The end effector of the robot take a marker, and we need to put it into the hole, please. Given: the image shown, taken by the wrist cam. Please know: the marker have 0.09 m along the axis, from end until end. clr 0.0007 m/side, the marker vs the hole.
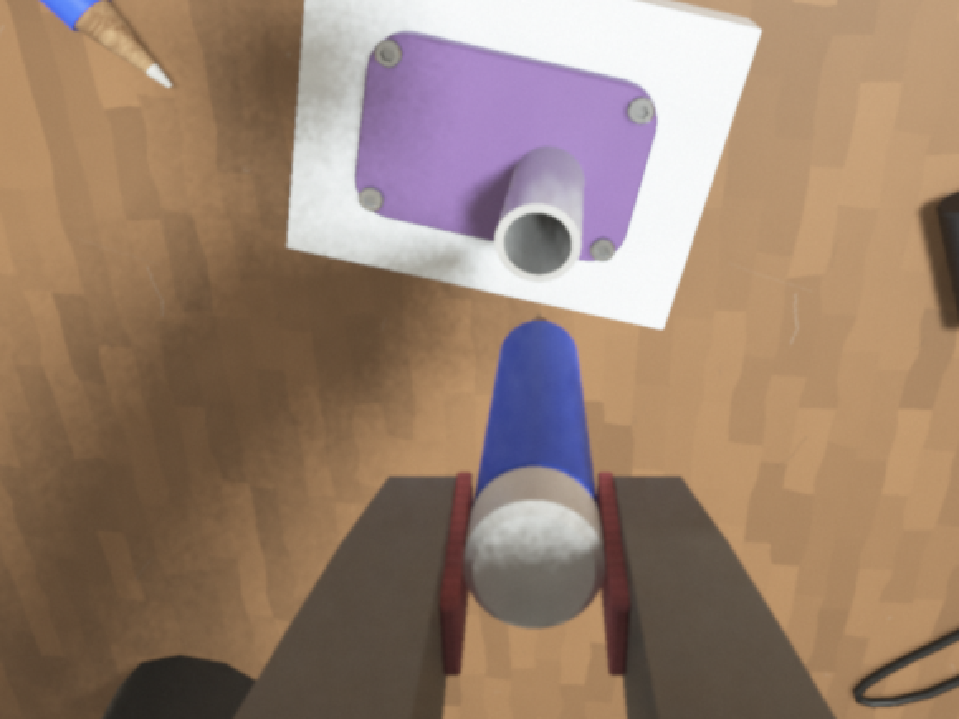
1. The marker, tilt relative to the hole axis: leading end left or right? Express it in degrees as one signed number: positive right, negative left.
-1
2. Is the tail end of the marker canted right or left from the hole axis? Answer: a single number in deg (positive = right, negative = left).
+1
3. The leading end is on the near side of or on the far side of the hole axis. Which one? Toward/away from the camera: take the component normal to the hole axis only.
Far side
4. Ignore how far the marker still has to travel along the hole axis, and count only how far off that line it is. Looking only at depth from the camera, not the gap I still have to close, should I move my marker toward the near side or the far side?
Toward the near side.
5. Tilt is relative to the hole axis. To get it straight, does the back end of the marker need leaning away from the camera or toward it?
Away from the camera
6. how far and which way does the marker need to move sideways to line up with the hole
3 mm left
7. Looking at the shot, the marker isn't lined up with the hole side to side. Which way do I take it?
Left
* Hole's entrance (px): (537, 244)
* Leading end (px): (539, 317)
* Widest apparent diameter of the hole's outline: 69 px
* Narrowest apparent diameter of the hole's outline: 62 px
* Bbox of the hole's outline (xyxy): [503, 212, 572, 274]
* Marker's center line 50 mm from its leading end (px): (537, 410)
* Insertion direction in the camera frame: [0.07, -0.44, 0.89]
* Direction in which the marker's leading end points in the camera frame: [0.01, -0.20, 0.98]
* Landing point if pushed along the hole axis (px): (544, 282)
